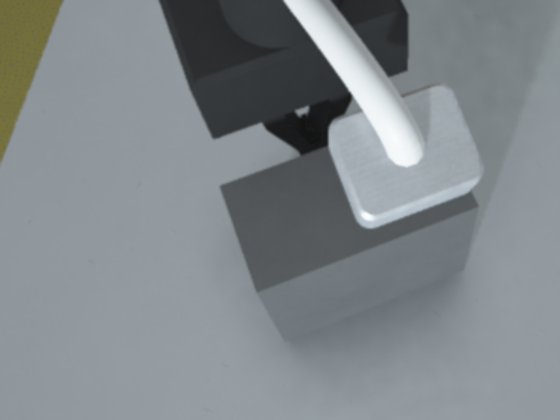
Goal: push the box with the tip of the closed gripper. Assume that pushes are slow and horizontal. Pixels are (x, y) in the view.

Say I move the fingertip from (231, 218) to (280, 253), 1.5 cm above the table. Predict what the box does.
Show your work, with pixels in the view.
In the view, it goes mostly right.
The center of mass is at (353, 232). Projected to the push's height, it's at (356, 252).
The push's line passes below the center of mass.
Pushing right, below the center of mass, turns it counterclockwise.
Answer: It slides, and turns counterclockwise by about 15° (seen from above).
